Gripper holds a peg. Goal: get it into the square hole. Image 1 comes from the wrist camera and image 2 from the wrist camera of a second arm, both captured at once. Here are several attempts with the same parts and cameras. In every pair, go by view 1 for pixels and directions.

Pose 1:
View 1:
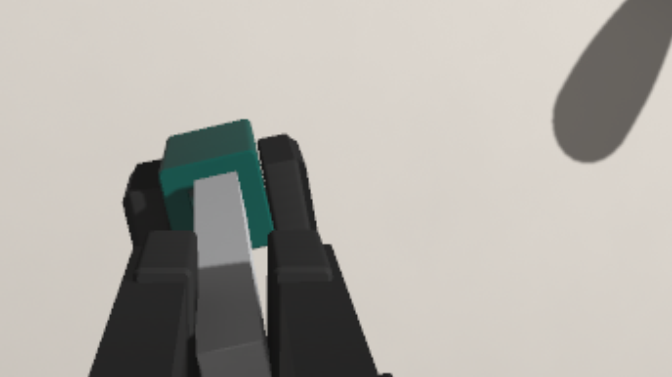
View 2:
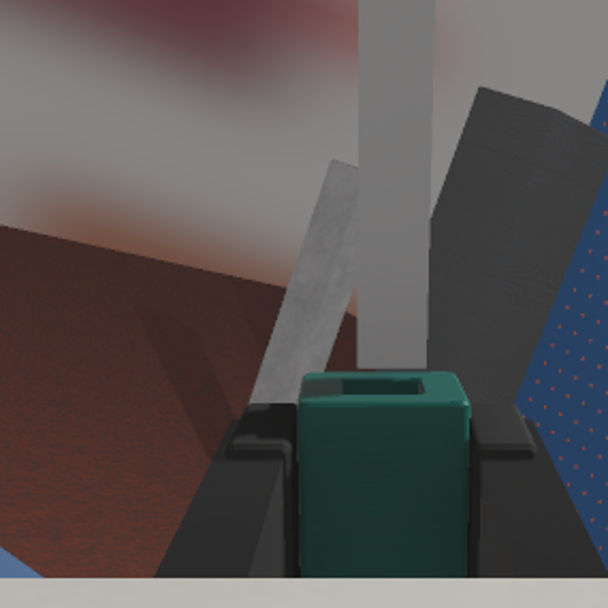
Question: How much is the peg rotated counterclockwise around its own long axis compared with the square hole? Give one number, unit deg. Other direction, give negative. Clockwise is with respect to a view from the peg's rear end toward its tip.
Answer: -1
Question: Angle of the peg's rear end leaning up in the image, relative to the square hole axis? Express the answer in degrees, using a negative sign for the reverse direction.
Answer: -3
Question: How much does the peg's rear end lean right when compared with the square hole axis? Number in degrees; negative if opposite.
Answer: 1
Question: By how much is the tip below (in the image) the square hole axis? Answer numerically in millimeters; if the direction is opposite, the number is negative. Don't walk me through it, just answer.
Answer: -3
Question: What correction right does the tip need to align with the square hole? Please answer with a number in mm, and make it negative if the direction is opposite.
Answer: 0

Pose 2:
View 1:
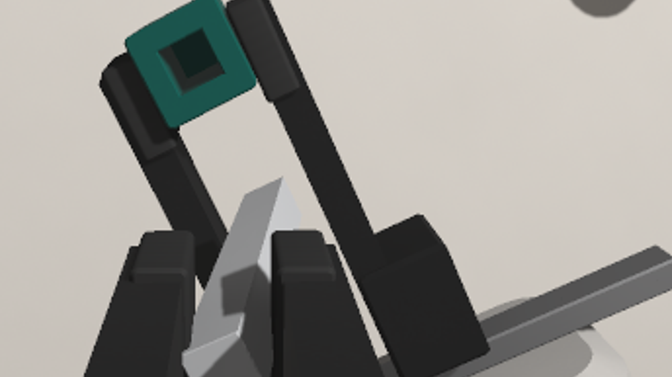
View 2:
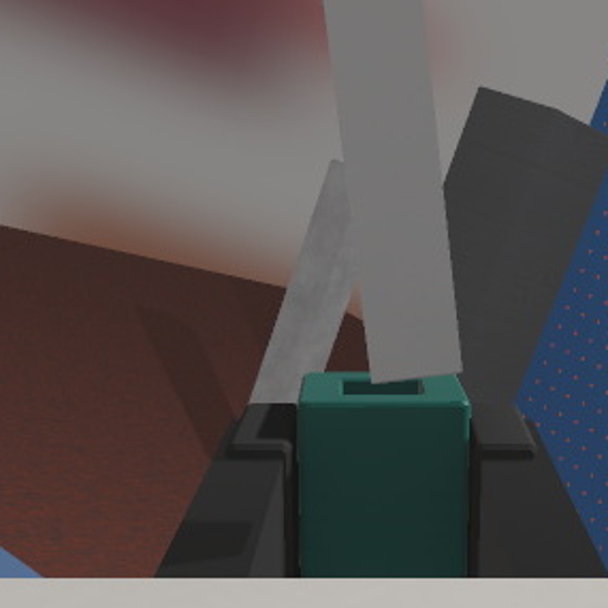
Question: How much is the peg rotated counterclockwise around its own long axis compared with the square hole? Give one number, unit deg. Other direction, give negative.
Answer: 0
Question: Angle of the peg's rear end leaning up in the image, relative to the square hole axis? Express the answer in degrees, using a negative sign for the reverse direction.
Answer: -2
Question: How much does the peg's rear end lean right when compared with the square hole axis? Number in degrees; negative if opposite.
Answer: -7
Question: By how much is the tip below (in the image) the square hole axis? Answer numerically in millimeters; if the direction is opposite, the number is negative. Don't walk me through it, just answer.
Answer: 23
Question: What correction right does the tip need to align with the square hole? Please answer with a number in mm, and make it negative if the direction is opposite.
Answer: -14

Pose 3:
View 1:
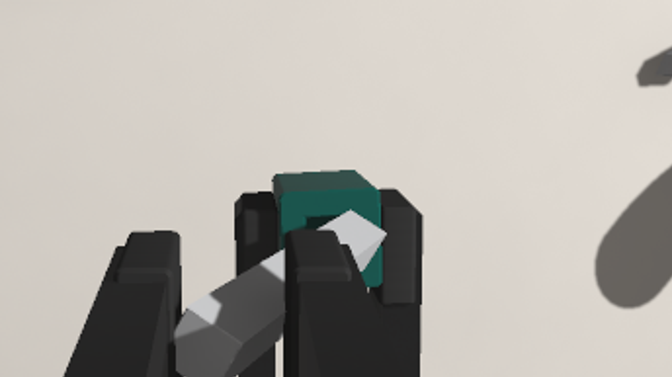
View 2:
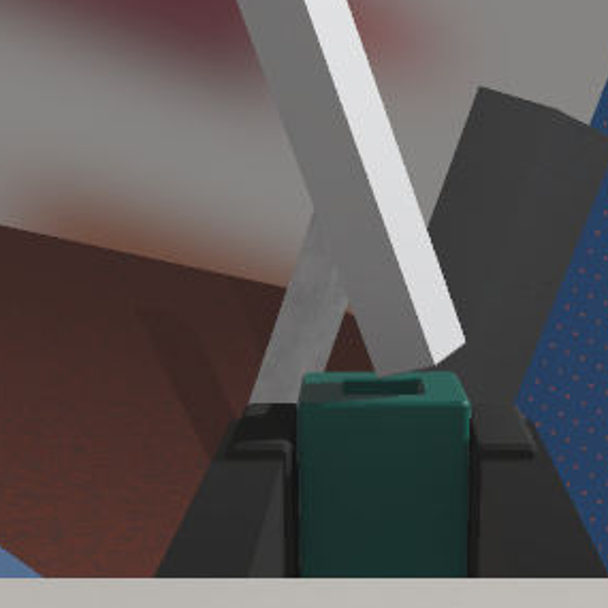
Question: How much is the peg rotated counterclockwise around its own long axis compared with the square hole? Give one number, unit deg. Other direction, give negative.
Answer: -33
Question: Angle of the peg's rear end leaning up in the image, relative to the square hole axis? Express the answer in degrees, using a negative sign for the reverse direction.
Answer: -1
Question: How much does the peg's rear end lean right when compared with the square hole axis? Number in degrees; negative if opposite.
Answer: -20
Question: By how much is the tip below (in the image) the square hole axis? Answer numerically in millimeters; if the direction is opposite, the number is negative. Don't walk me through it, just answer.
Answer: -1
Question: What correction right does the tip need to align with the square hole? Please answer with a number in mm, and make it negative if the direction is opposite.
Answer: -4

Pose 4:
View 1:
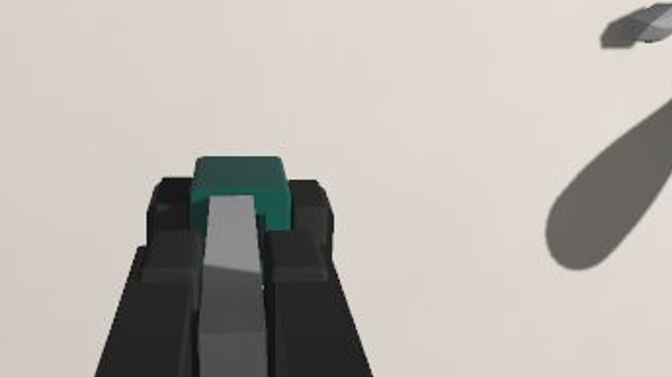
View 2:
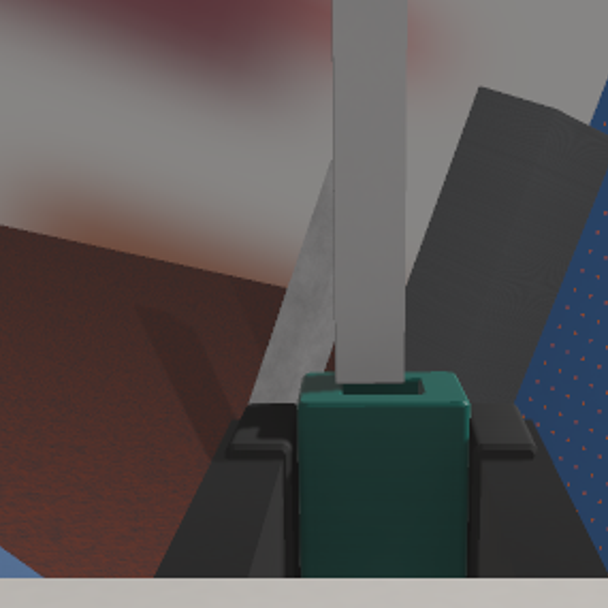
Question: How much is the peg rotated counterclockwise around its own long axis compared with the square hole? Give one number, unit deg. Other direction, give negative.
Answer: 2
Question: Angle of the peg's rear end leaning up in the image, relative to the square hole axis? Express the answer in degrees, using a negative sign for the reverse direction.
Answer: 0
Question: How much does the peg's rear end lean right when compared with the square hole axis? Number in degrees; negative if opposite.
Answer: 0
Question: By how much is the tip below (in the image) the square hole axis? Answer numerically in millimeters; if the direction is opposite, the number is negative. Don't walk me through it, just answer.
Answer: -4
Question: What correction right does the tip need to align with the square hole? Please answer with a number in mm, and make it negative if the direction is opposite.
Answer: 1
